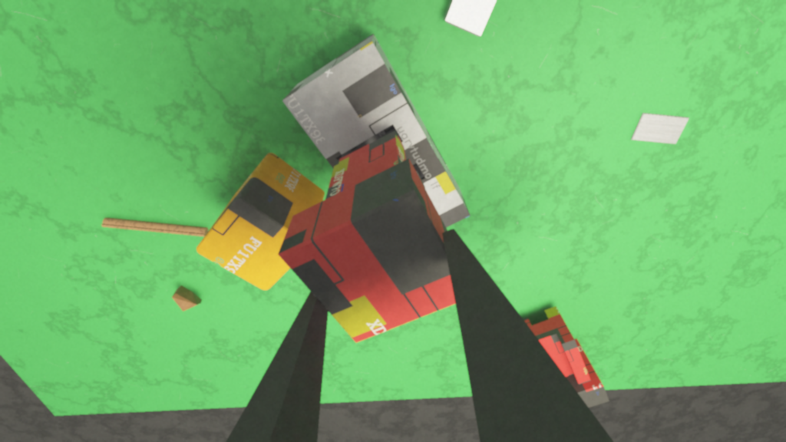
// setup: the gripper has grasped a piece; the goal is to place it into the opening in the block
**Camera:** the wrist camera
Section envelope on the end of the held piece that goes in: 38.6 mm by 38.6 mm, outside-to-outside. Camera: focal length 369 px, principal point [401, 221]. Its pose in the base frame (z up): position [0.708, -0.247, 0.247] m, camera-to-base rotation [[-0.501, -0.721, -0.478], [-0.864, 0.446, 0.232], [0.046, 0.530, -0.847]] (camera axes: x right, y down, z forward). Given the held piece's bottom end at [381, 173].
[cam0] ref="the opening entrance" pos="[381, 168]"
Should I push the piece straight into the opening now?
No. Turn the piece 3.0 deg counterclockwise, as seen from its rear end. Then slide it straight in.
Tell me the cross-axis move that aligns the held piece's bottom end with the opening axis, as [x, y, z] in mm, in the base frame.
[0.0, -0.3, 0.0]
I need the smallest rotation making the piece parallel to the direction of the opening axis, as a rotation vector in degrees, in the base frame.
[0, 0, 0]
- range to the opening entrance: 22.6 cm
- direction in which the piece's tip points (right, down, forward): [-0.05, -0.53, 0.85]
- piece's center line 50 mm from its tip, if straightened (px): [381, 218]
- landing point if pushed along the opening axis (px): [381, 168]
